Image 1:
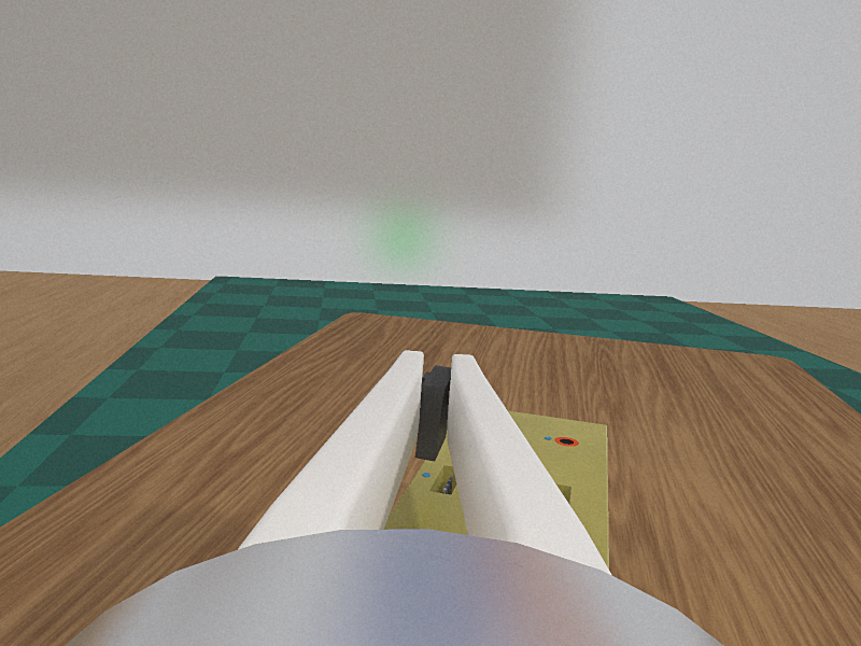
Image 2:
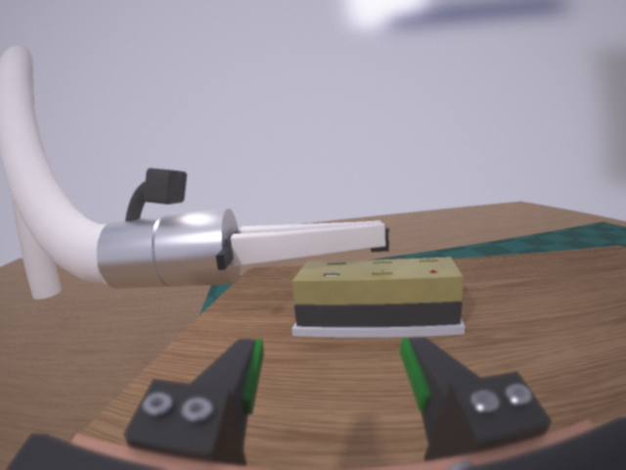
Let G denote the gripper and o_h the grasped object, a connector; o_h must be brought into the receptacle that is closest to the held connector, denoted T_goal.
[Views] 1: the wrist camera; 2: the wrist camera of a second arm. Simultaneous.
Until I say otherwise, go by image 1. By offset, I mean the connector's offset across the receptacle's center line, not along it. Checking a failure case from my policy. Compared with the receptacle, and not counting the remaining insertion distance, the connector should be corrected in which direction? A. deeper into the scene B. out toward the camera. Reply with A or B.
A
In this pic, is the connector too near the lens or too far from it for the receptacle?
Too near
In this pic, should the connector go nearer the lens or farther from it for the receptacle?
Farther
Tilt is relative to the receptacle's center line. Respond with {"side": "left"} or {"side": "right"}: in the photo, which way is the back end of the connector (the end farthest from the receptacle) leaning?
{"side": "right"}
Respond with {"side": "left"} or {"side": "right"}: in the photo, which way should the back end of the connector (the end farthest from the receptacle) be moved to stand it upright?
{"side": "left"}
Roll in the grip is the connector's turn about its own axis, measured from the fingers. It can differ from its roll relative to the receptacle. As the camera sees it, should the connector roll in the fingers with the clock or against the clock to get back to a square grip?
against the clock
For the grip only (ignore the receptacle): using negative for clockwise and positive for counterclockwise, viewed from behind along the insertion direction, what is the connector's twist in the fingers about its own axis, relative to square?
-9°
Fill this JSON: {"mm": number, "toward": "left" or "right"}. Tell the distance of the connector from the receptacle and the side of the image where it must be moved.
{"mm": 5, "toward": "right"}
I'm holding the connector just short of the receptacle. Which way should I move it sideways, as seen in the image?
Right.
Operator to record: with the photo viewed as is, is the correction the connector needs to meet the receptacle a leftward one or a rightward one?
Rightward
